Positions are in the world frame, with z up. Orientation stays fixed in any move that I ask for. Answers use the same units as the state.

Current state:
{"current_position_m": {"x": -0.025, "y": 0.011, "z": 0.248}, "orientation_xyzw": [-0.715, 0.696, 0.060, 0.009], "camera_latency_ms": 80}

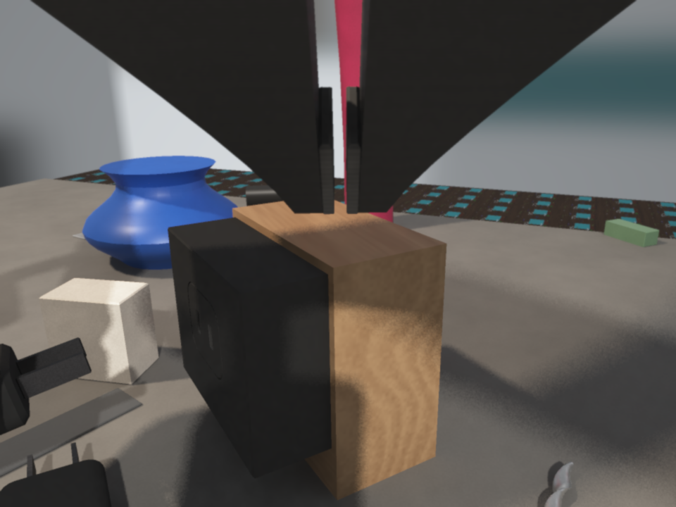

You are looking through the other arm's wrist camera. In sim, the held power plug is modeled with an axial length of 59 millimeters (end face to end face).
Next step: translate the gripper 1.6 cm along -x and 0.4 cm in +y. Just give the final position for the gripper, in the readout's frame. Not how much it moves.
{"x": -0.041, "y": 0.015, "z": 0.248}
